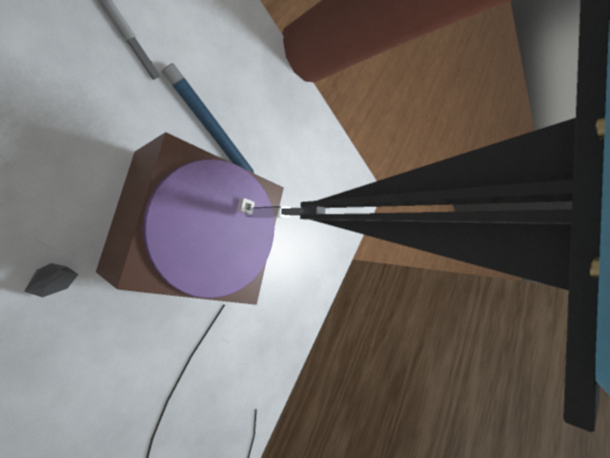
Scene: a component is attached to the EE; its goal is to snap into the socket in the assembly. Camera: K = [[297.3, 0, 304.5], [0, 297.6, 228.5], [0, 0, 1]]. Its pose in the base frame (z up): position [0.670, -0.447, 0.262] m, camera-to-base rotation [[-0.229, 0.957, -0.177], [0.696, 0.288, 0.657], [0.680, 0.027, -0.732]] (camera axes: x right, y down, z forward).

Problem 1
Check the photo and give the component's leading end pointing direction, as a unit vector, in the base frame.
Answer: [0.00, 0.00, -1.00]
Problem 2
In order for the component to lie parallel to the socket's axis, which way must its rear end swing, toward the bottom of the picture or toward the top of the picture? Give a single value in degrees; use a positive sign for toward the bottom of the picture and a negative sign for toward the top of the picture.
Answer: 0
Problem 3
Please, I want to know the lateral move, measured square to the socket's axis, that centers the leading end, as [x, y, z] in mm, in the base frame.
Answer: [-5.2, 0.1, 0.0]
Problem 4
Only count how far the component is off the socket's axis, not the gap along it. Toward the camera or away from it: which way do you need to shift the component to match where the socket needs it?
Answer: Away
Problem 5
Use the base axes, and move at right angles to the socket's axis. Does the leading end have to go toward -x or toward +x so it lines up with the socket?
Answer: -x
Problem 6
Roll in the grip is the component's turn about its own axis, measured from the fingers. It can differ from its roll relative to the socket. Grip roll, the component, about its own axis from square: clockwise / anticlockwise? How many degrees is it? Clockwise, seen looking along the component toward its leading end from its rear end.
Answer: Can't tell exactly from this view: probably between 40° clockwise and 5° anticlockwise. A closer look or another angle would help.
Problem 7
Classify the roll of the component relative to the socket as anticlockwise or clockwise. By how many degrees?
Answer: Hard to tell from this view: probably between 1° anticlockwise and 47° anticlockwise. A closer look or another angle would help.
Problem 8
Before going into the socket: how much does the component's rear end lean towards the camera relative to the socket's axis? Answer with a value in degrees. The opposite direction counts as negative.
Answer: 0
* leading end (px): (246, 212)
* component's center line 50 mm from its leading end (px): (289, 211)
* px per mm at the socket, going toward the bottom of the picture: 1.3
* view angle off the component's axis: 32°
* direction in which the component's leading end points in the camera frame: [-0.68, -0.03, 0.73]
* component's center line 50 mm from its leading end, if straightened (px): (289, 211)
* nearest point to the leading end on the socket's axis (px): (248, 206)
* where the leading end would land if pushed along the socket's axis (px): (246, 212)
